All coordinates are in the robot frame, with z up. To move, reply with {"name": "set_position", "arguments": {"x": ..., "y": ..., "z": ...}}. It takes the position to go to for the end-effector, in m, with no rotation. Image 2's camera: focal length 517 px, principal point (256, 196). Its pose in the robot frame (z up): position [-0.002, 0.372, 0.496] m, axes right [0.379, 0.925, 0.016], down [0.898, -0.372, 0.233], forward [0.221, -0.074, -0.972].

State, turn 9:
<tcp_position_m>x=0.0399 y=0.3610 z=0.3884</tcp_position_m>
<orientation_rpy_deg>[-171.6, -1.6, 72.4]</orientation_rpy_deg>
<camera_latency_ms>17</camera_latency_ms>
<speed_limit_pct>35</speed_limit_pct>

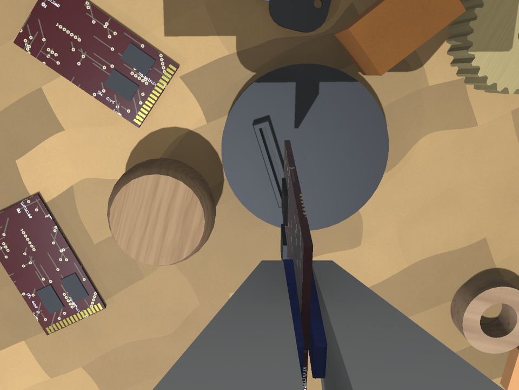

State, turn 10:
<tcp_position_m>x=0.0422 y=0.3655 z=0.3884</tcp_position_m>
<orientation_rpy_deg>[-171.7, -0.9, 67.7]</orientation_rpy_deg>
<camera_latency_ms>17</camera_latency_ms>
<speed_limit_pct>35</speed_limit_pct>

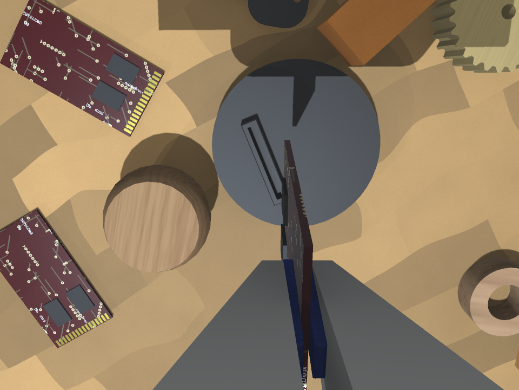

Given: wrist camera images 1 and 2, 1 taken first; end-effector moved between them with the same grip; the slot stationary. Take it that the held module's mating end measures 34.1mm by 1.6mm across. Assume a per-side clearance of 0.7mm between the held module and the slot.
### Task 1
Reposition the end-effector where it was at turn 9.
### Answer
{"name": "set_position", "arguments": {"x": 0.0399, "y": 0.3610, "z": 0.3884}}

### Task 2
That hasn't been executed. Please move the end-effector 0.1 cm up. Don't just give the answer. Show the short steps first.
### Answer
Now at x=0.0422 y=0.3655 z=0.3884
Move by x=0.0000 y=0.0000 z=0.0010
x: 0.0422 + 0.0000 = 0.0422
y: 0.3655 + 0.0000 = 0.3655
z: 0.3884 + 0.0010 = 0.3894
Answer: {"name": "set_position", "arguments": {"x": 0.0422, "y": 0.3655, "z": 0.3894}}

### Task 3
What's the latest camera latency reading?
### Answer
17 ms
